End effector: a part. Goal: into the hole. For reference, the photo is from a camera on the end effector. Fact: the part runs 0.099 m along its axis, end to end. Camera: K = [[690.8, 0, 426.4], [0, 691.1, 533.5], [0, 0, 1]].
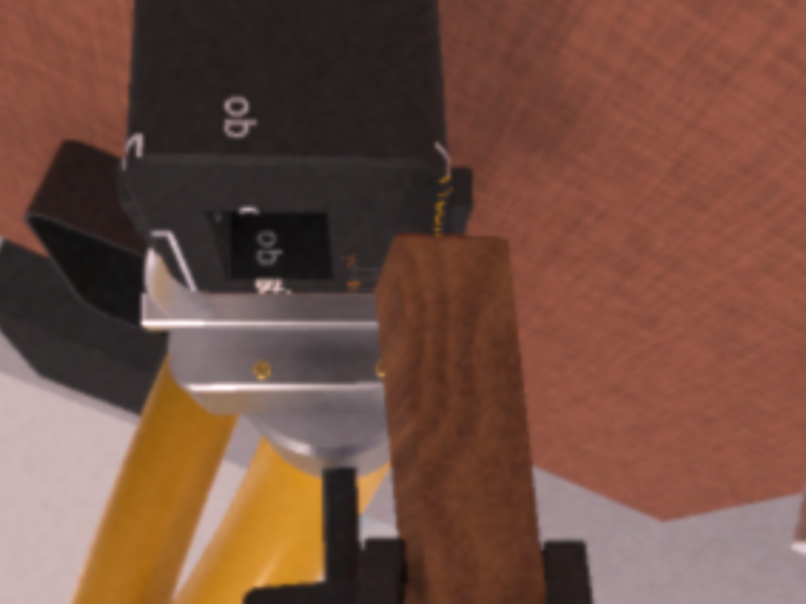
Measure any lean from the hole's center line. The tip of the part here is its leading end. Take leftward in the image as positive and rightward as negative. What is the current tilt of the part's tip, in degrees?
3°
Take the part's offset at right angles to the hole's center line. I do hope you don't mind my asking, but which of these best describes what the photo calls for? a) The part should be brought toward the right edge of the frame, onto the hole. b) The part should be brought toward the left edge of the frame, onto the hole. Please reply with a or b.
b
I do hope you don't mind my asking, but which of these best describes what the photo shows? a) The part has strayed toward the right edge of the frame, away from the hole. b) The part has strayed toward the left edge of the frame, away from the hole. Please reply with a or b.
a
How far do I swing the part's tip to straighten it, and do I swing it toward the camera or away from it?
8°, away from the camera
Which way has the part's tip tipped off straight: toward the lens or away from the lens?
Toward the lens, by 8°.
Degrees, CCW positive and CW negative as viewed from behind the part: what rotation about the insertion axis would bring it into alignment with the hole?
8°
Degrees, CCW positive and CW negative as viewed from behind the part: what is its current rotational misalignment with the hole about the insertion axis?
-8°
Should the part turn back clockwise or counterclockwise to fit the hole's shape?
counterclockwise
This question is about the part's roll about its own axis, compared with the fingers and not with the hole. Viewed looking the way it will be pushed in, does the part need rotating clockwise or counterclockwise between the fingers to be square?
counterclockwise
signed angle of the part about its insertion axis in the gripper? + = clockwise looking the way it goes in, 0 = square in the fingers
+17°
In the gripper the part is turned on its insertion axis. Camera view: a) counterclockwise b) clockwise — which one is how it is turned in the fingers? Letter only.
b
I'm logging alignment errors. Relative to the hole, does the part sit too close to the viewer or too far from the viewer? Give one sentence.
It sits too close to the viewer.
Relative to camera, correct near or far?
Far
